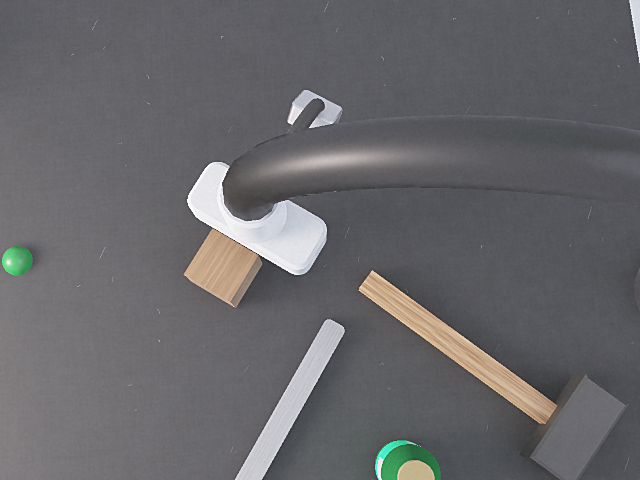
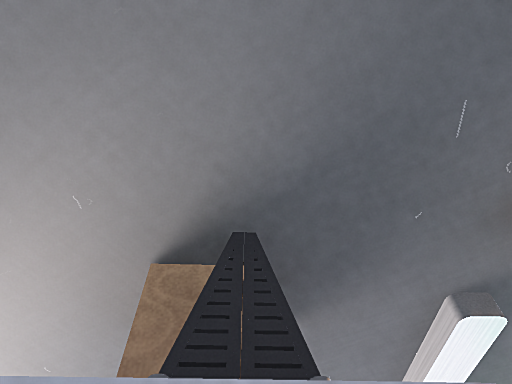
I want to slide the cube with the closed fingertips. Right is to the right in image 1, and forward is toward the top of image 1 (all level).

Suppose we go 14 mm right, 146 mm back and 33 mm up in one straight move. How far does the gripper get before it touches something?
About 22 mm
